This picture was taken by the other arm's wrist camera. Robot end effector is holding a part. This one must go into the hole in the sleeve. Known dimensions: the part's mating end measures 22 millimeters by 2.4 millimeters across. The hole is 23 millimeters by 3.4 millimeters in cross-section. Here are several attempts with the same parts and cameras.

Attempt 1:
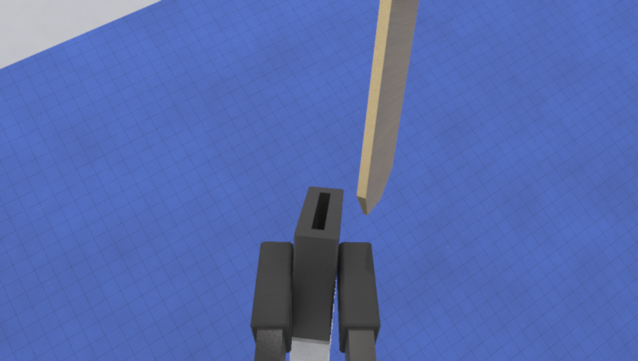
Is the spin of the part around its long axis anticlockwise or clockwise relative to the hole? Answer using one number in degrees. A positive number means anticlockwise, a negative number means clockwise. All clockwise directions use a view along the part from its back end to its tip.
-21

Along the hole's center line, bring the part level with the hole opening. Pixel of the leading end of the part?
(371, 213)

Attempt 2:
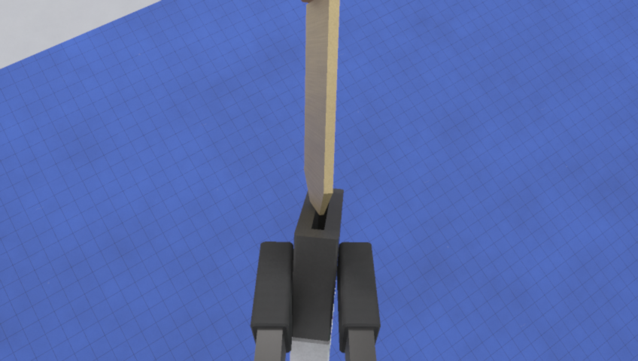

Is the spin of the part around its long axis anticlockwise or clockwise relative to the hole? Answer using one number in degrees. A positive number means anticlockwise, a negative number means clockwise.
20

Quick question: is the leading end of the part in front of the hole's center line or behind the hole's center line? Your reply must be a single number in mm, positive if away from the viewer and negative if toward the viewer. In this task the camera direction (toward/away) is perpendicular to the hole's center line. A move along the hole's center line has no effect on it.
-1.2

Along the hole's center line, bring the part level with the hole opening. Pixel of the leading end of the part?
(316, 210)

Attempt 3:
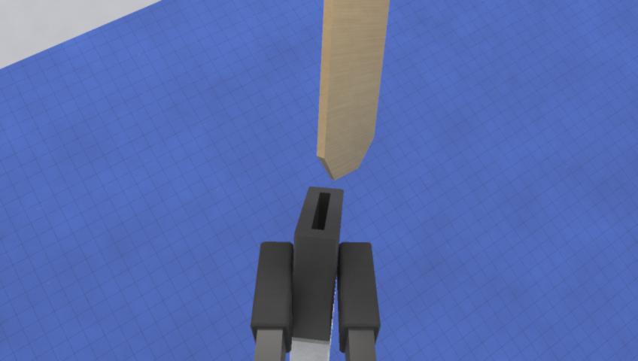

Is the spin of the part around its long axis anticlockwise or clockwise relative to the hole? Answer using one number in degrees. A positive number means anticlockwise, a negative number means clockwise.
-34

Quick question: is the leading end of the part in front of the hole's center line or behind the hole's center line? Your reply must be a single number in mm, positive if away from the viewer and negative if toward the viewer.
-1.0

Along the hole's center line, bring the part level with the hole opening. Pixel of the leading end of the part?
(341, 212)

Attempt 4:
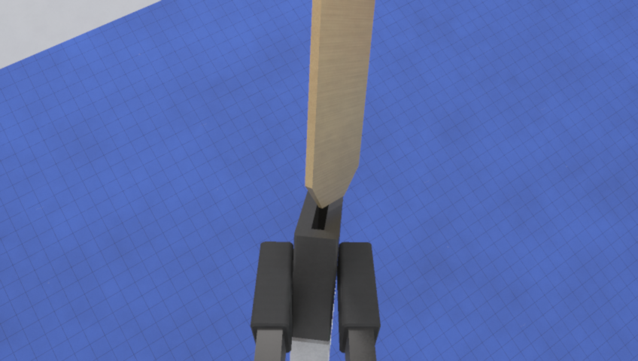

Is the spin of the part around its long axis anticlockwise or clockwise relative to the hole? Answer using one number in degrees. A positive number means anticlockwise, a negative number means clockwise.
-31

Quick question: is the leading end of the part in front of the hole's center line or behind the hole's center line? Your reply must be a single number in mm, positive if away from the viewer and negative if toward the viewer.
-0.4

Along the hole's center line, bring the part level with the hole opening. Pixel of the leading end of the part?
(331, 210)

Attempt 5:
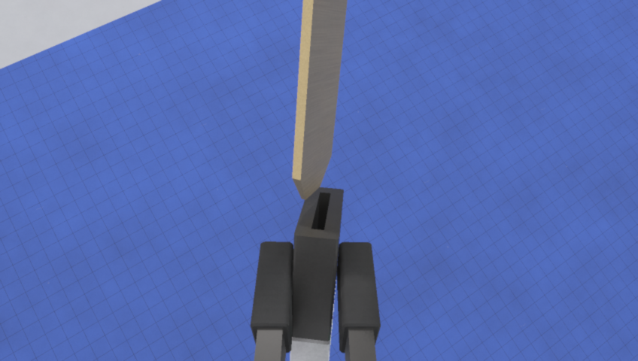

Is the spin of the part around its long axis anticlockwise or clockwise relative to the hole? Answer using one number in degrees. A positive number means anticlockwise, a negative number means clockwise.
-16

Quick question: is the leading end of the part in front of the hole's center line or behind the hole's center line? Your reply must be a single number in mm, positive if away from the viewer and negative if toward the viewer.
1.1

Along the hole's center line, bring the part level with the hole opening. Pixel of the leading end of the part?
(310, 206)

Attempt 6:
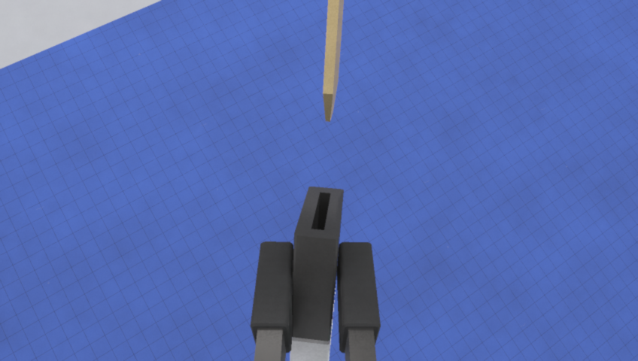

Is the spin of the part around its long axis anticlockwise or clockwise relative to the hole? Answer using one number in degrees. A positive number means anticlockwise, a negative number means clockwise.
0

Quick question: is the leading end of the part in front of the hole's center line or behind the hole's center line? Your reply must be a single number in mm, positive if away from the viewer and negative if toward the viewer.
3.6

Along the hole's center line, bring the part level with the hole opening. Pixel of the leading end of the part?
(323, 203)

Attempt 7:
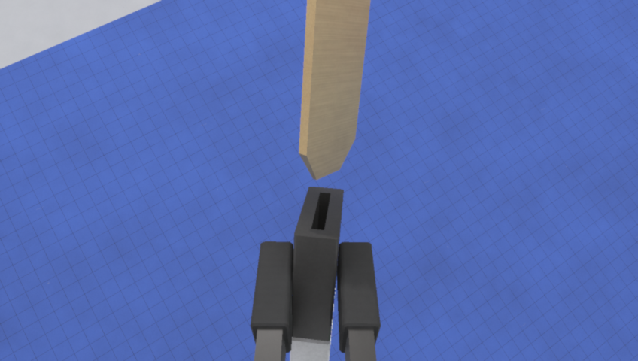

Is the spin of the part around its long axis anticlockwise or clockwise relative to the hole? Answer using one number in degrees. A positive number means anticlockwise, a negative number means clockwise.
-31

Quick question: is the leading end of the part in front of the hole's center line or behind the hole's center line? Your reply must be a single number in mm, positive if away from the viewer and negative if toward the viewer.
-2.6

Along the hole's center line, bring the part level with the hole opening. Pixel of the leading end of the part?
(324, 213)

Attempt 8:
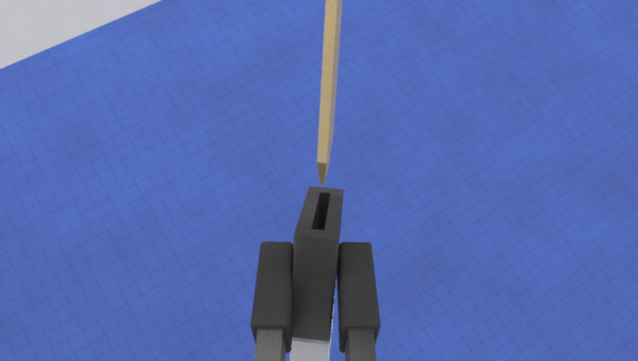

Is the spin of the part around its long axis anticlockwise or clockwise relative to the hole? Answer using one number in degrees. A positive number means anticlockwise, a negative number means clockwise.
0

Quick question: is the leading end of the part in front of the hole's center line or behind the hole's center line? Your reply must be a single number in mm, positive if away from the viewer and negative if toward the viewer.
0.0

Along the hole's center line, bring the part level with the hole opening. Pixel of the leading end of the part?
(321, 209)
